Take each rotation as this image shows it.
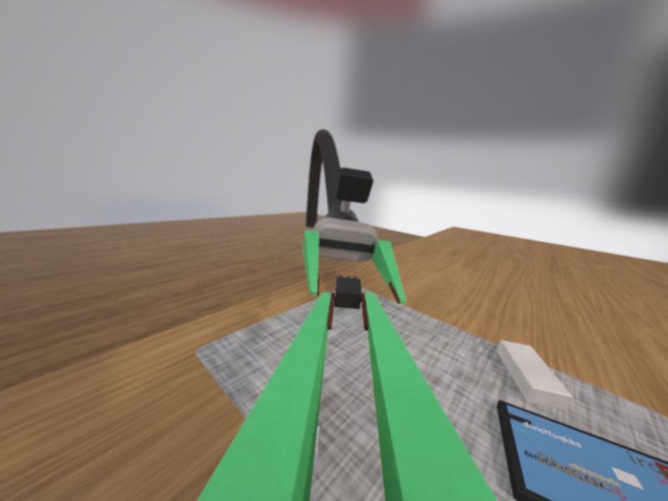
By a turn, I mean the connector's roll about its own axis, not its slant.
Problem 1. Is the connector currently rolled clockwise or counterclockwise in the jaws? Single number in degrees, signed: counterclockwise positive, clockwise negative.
-5

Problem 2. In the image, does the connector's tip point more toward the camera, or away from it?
away
